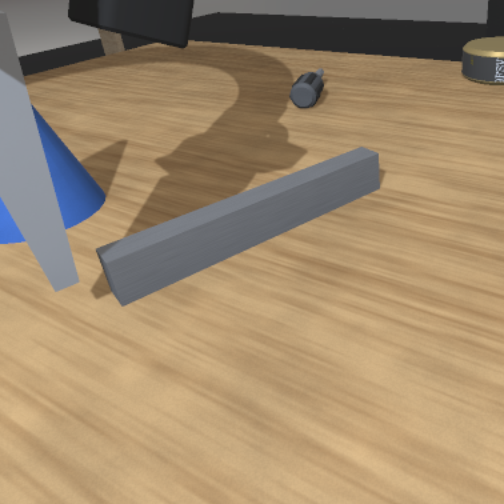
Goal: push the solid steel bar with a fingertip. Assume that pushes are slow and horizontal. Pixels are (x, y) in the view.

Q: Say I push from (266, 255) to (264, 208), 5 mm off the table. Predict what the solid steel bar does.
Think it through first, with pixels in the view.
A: In the view, it goes mostly up.
The center of mass is at (261, 213). Projected to the push's height, it's at (263, 224).
The push's line passes through the center of mass.
Pushing up, through the center of mass, slides it with almost no turn.
Answer: It slides along with almost no turn.
